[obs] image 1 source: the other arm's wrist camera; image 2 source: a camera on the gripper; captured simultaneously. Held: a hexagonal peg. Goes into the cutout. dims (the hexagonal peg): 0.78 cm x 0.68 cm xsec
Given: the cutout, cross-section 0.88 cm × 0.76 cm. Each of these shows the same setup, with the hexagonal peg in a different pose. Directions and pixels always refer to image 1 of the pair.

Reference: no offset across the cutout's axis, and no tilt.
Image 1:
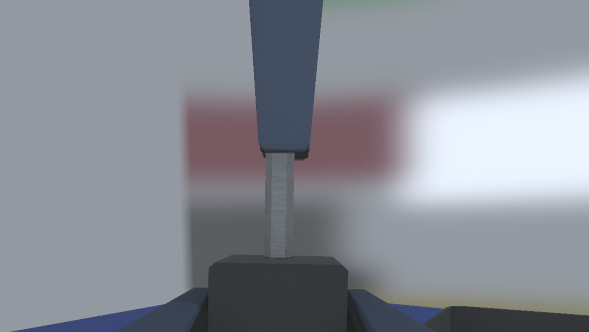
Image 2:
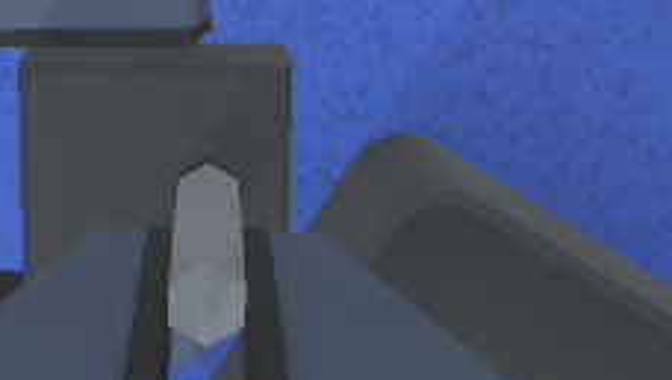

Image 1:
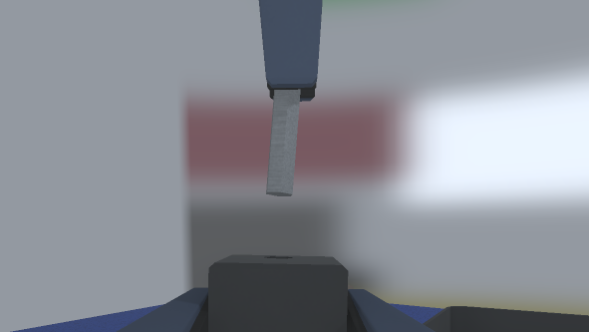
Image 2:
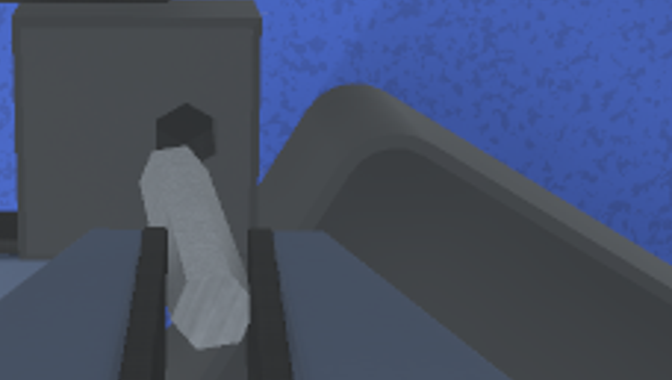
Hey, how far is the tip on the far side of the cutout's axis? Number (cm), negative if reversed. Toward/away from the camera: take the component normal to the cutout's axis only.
-0.18
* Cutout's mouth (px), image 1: (278, 257)

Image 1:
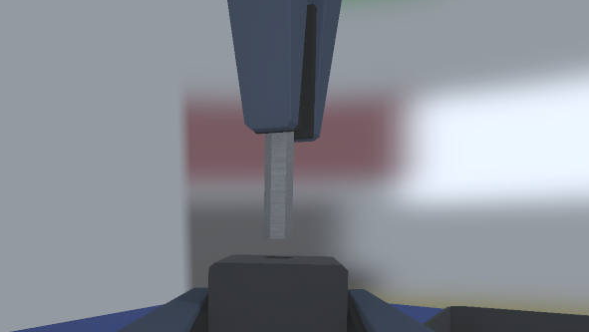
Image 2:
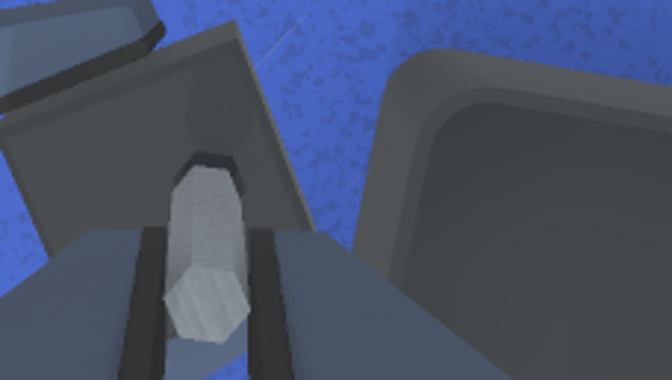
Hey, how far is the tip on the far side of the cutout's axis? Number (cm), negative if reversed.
-0.02
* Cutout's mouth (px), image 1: (278, 257)

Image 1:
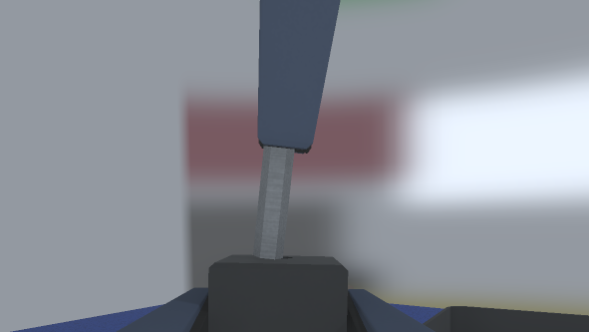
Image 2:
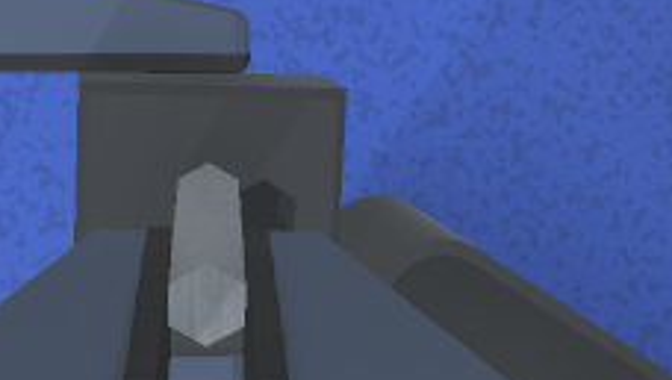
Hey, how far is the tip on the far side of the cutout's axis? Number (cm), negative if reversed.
-0.63
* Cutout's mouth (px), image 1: (278, 257)

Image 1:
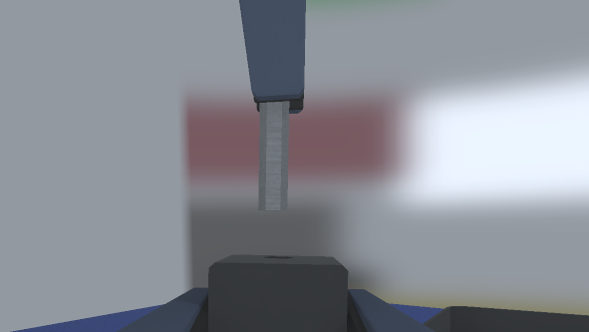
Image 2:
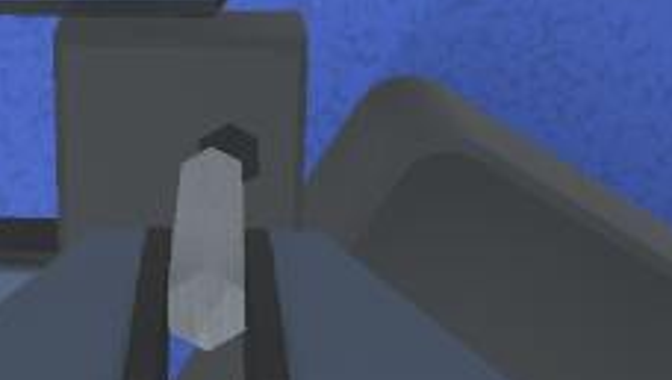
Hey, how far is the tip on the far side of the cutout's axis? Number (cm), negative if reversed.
-0.20
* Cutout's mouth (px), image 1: (278, 257)

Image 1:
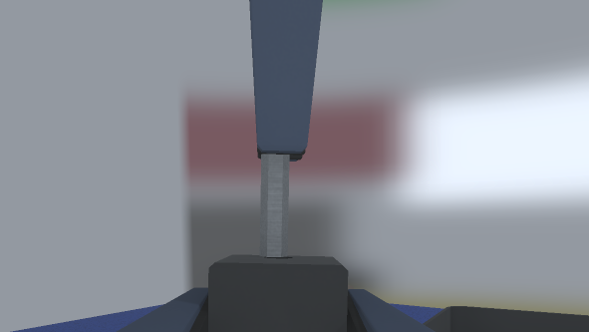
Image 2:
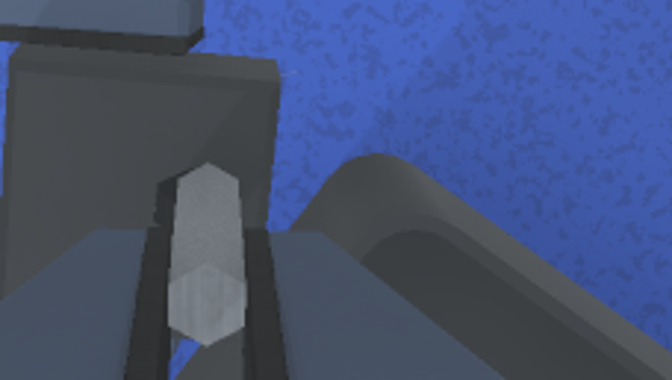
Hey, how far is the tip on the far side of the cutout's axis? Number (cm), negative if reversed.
0.23
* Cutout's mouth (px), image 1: (278, 257)
